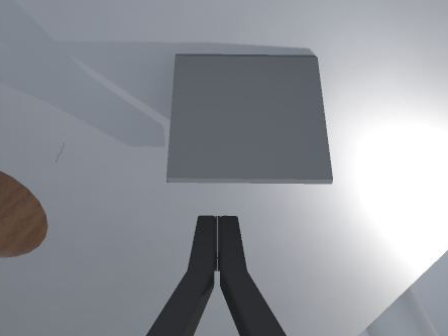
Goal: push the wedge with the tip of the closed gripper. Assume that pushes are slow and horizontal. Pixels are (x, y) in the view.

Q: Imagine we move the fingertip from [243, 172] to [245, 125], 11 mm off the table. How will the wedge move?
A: It slides along with almost no turn.

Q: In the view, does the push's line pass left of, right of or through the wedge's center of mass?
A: Through it

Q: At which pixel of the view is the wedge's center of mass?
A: [245, 118]

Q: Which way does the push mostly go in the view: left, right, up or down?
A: up
